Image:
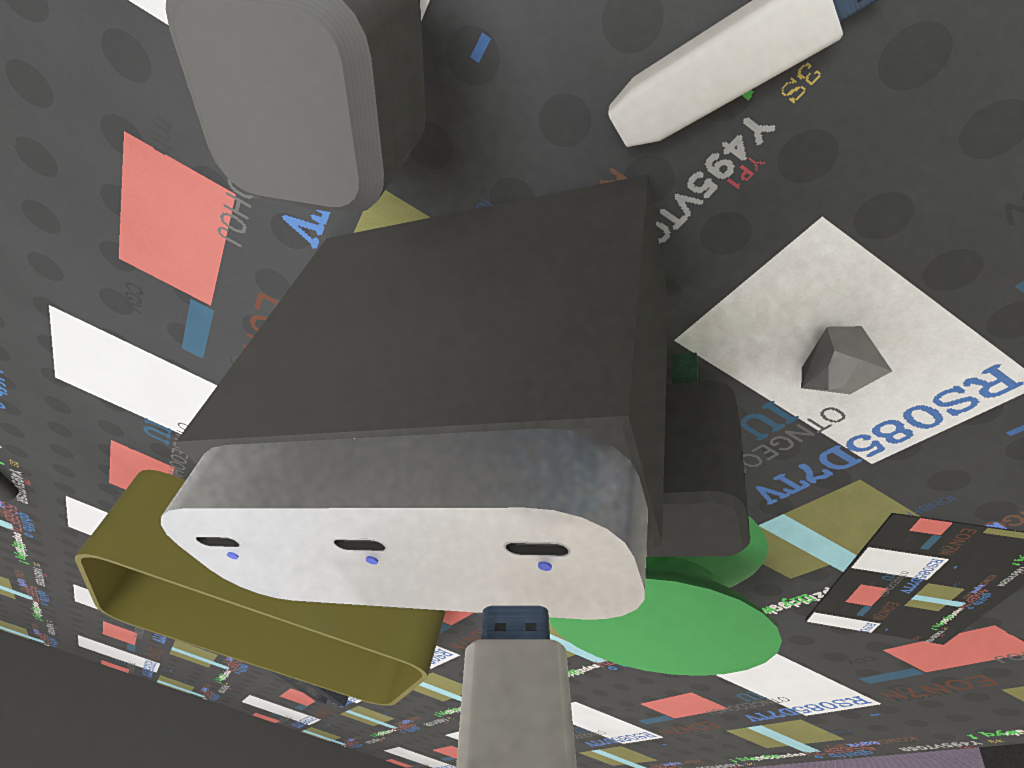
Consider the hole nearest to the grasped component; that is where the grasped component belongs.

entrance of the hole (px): (536, 549)
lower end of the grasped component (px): (515, 611)
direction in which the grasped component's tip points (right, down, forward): [0.00, -0.49, 0.87]
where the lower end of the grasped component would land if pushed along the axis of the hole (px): (528, 543)
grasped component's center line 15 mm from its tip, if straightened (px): (489, 745)
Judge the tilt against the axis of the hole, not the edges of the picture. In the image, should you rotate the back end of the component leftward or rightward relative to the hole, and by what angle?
Leftward, 10°
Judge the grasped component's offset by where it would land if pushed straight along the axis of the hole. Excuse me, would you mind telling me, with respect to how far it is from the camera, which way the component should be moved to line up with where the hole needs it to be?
Farther from the camera
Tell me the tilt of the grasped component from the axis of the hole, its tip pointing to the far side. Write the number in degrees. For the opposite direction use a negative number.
18
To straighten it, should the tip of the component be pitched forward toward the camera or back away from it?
The tip should be pitched forward toward the camera.
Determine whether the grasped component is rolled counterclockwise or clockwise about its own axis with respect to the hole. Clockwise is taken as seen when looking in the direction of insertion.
clockwise
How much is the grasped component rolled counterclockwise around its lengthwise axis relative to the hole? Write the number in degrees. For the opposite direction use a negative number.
-16
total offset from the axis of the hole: 1.6 mm
